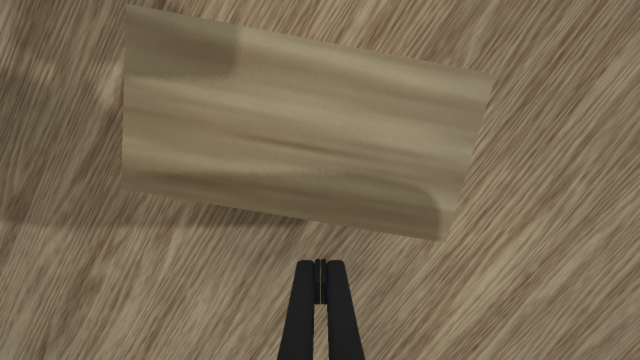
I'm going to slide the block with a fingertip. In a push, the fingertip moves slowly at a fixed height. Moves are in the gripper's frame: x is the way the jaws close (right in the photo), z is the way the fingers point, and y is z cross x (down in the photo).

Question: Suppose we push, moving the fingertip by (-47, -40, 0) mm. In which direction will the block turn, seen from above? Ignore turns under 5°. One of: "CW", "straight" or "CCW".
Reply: CW
